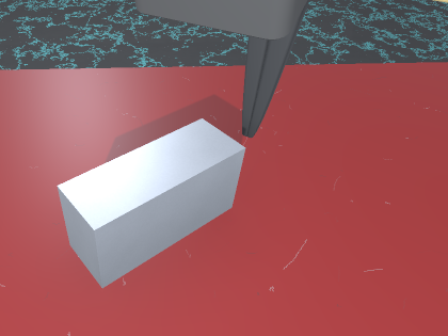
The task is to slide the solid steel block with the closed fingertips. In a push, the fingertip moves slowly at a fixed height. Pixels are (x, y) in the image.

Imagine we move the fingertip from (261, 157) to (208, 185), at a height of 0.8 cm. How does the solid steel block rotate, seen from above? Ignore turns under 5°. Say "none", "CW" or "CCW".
none
